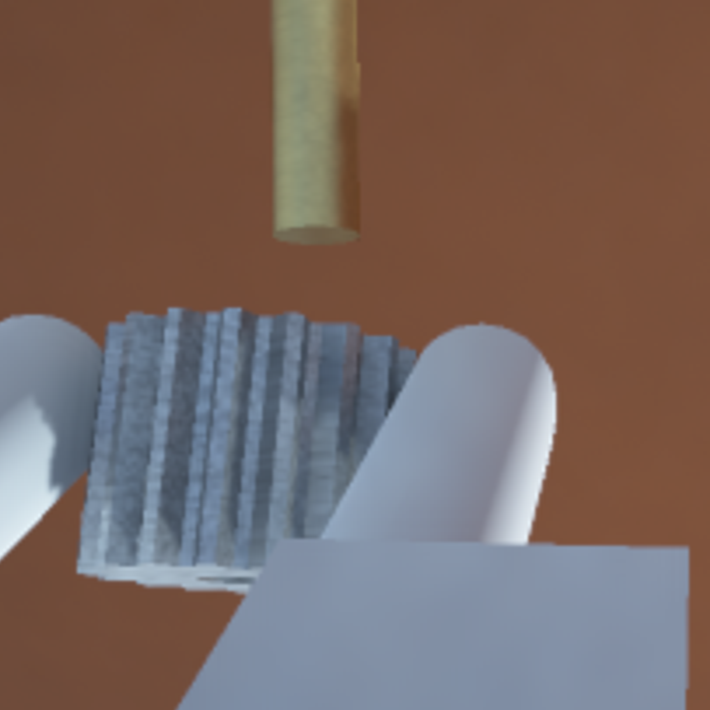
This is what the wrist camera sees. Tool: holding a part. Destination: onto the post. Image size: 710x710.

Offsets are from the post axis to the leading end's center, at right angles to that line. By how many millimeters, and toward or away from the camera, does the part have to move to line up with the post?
2.6 mm toward the camera.
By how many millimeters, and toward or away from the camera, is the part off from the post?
2.6 mm away from the camera.
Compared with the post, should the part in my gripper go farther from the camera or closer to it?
It should go closer to the camera.
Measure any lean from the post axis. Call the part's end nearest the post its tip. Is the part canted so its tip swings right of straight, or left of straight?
Right
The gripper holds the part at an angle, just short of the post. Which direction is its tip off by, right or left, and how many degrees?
Right, 5.6 degrees
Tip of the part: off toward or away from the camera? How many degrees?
Away, 4.5°
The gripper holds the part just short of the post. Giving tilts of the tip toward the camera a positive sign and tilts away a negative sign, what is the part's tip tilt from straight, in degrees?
-4.5°
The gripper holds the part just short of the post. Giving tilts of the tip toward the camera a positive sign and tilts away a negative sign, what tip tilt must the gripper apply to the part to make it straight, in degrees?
+4.5°
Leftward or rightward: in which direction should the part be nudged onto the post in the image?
Rightward
